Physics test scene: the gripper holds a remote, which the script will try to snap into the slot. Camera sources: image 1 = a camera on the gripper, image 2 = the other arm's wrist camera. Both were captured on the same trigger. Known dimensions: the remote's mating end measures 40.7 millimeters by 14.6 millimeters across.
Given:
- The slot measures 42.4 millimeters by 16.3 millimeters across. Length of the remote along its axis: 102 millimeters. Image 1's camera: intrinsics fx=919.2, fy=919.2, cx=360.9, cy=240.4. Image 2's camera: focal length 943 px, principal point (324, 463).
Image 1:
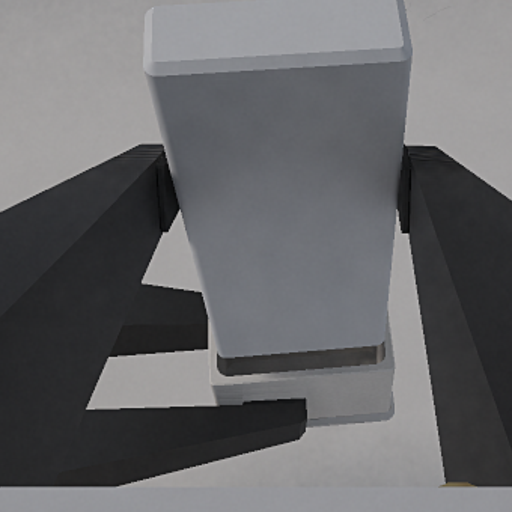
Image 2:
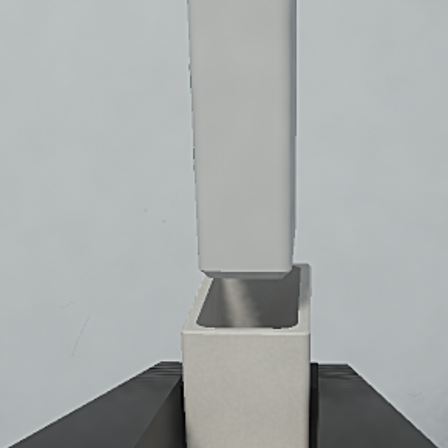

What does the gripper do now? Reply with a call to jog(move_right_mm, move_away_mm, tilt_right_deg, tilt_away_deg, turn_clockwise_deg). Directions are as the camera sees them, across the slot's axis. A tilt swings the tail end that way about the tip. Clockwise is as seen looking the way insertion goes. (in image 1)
jog(-0.1, -0.1, 0, 0, 0)
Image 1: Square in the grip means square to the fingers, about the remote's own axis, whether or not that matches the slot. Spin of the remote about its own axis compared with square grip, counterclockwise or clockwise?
Counterclockwise
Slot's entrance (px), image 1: (300, 340)
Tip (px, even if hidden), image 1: (300, 327)
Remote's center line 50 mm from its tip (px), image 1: (291, 215)
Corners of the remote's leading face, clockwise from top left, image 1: (222, 312), (373, 300), (378, 342), (223, 355)
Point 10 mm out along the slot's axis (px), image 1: (299, 322)
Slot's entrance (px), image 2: (253, 292)
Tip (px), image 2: (252, 251)
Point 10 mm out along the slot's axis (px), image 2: (252, 236)
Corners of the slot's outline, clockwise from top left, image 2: (218, 263), (301, 265), (297, 328), (193, 327)
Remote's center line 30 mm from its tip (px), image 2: (249, 65)
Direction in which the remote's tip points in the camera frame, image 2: [-0.01, 0.90, 0.43]
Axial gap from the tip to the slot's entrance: 7.3 mm
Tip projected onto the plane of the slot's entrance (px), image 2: (253, 292)
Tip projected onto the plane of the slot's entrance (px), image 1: (301, 340)
